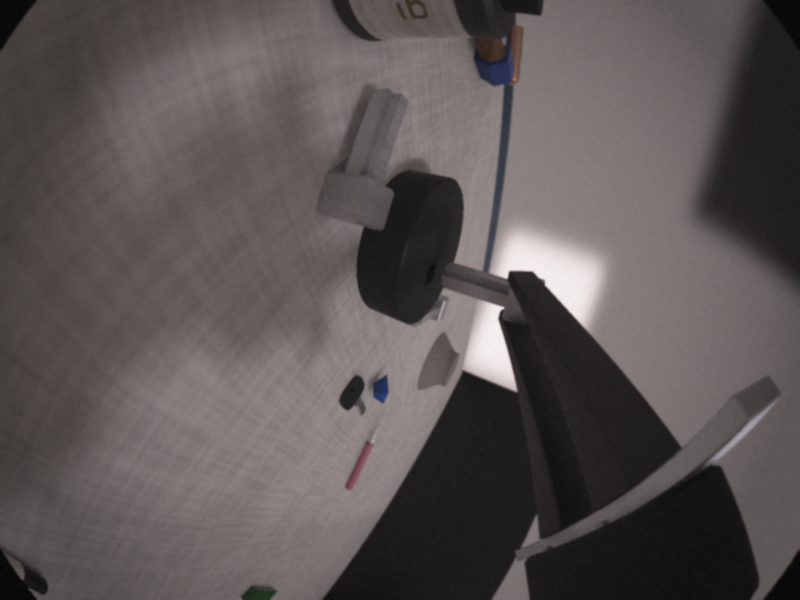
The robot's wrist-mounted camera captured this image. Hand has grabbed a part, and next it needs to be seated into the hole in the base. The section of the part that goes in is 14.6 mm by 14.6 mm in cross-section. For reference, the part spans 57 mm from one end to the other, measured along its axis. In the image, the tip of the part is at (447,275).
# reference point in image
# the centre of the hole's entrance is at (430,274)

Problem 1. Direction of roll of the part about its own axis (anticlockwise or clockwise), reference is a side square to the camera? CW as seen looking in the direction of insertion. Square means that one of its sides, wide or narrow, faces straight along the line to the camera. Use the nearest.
Anticlockwise
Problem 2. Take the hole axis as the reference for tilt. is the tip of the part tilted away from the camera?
yes
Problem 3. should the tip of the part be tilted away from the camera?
no
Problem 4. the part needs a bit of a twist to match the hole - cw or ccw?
ccw
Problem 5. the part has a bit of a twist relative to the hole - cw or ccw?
cw
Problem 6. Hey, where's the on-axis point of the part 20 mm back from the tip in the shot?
(478,284)
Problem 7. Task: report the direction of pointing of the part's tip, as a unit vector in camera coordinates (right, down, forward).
[-0.85, -0.30, 0.44]
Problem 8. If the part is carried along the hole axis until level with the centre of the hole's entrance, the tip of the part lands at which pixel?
(432,270)
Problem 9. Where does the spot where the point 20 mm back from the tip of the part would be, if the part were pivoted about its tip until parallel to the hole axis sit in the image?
(478,285)
